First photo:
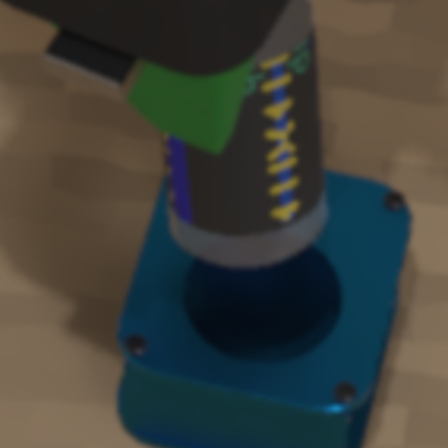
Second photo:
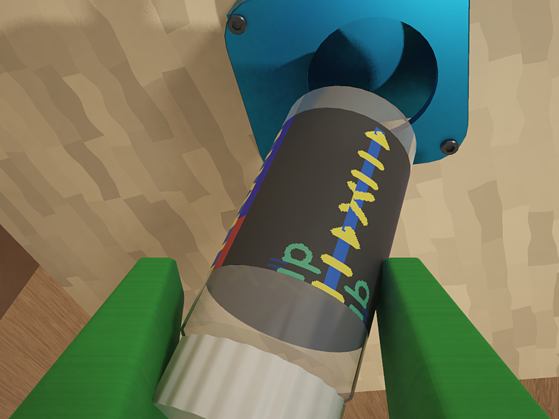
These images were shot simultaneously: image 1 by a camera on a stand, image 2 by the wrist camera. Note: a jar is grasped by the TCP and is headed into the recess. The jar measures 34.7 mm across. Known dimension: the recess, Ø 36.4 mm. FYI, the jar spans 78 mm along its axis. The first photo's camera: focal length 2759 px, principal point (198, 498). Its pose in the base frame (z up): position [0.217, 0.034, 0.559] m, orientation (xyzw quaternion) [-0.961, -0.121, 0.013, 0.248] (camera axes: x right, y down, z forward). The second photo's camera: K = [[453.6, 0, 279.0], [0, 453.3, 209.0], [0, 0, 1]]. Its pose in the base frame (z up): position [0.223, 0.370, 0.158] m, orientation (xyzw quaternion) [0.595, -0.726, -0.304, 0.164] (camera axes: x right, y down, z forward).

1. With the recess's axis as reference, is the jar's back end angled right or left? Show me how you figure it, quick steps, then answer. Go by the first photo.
Leading end at (248, 223)
20 mm back along its center line: (242, 150)
If it were straight, that would be at (253, 171)
The difference has a component of 12.8 px left
At about 4.62 px/mm, that's 12.8 / 4.62 = 2.8 mm
Its back end leans asin(2.8 / 20) = 8° that way, so its leading end points right
=> Left
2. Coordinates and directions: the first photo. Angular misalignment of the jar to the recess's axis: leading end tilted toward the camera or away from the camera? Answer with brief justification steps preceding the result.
Leading end at (248, 223)
20 mm back along its center line: (242, 150)
If it were straight, that would be at (253, 171)
The difference has a component of 22.8 px away from the camera
At about 3.77 px/mm, that's 22.8 / 3.77 = 6.0 mm
Its back end leans asin(6.0 / 20) = 17° that way, so its leading end points toward the camera
=> Toward
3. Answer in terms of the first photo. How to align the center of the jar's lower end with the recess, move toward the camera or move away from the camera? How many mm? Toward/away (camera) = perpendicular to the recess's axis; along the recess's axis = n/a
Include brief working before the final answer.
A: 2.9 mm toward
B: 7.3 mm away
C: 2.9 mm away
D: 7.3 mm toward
The first photo: leading end at (248, 223), recess at (262, 295)
The second photo: leading end at (350, 135), recess at (370, 83)
Let g be the gap along the axis, d the offset away from the first photo's camera, and s the offset to the right in the first photo
s ≈ -4.6 mm
In the first photo it looks 15.4 mm out along the axis: 0.55 g + 0.84 d + 0.01 s = 15.4
In the second photo it looks -6.2 mm across the axis (right is positive): -0.98 d - 0.2 s = -6.2
Solving: g = 17.0 mm, d = 7.3 mm
=> D
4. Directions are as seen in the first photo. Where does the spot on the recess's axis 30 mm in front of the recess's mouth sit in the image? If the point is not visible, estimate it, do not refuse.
(270, 219)
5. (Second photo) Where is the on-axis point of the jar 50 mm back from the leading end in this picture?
(288, 300)
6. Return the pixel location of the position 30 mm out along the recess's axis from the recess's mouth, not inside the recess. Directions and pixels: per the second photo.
(374, 138)
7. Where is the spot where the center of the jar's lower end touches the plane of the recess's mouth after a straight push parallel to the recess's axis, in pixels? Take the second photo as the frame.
(350, 105)
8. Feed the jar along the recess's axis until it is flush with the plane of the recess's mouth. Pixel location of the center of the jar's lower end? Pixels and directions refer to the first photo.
(245, 266)
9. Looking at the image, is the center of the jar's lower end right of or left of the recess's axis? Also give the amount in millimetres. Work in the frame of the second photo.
Left, 5.8 mm
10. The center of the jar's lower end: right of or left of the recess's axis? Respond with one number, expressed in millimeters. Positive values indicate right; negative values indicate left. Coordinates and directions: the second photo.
-5.8
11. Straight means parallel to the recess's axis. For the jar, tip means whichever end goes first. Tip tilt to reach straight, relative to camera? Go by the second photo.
13° away from the camera.
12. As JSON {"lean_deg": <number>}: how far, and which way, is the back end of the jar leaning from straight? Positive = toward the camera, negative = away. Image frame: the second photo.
{"lean_deg": -13}
